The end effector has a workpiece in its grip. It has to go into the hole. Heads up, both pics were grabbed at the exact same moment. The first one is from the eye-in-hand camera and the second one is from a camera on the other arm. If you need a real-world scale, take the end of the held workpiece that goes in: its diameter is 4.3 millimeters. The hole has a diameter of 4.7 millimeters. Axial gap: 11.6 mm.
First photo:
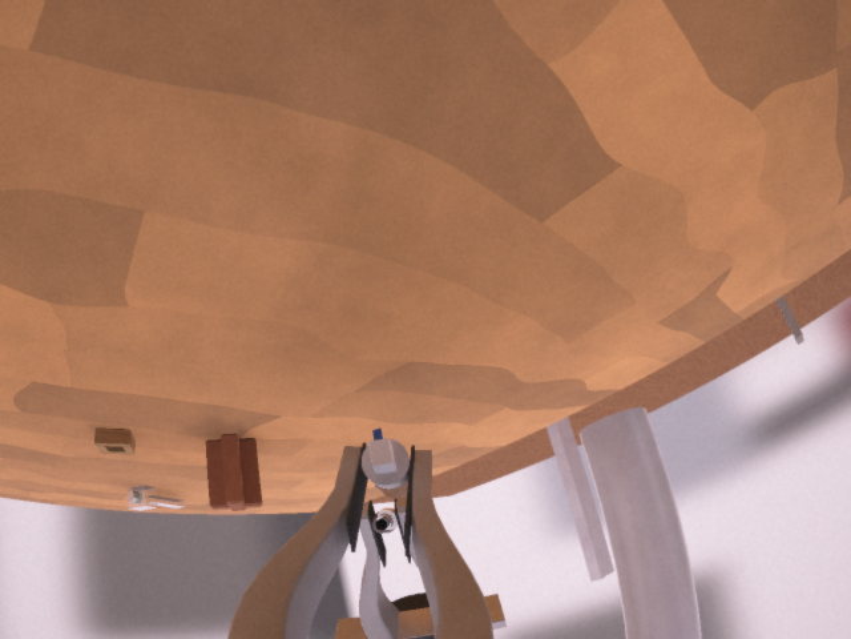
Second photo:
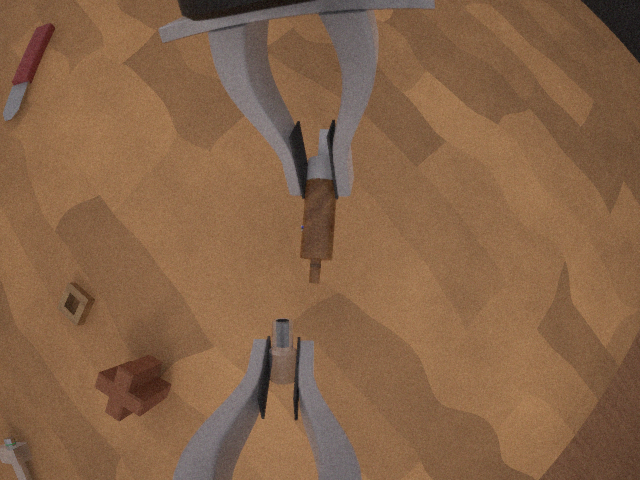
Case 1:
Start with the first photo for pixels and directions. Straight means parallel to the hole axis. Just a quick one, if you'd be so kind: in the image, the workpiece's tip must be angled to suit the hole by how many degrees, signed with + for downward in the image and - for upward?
-9°
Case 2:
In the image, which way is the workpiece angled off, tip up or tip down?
Tip down
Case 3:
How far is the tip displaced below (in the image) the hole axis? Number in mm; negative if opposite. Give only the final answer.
-17
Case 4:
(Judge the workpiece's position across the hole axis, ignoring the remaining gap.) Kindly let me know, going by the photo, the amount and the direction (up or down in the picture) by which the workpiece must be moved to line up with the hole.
Down, 17 mm
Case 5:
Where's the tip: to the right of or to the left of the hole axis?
right
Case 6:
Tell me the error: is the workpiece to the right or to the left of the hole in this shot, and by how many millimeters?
To the right, 8 millimeters
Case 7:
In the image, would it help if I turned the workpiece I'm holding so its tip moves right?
Yes
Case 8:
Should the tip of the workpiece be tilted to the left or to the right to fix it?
The tip should be tilted to the right.
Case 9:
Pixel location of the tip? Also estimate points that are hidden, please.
(398, 483)
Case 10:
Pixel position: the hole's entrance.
(381, 524)
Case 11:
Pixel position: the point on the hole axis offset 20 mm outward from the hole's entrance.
(373, 531)
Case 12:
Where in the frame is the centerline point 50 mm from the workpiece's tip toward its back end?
(385, 462)
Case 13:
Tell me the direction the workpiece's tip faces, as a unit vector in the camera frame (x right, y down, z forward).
[0.01, 0.46, 0.89]
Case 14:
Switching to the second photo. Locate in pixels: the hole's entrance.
(282, 320)
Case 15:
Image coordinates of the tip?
(314, 283)
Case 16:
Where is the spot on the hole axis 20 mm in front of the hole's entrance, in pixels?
(282, 265)
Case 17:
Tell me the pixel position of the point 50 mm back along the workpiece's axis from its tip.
(323, 163)
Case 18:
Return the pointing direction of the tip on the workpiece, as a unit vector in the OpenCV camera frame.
[-0.08, 0.99, -0.12]
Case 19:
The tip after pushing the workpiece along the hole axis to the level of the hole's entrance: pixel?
(313, 311)
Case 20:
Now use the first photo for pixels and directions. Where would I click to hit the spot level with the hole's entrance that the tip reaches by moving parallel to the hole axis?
(400, 482)
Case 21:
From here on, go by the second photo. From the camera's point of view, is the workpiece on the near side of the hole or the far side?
The far side.
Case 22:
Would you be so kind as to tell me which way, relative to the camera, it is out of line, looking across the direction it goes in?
Away from the camera
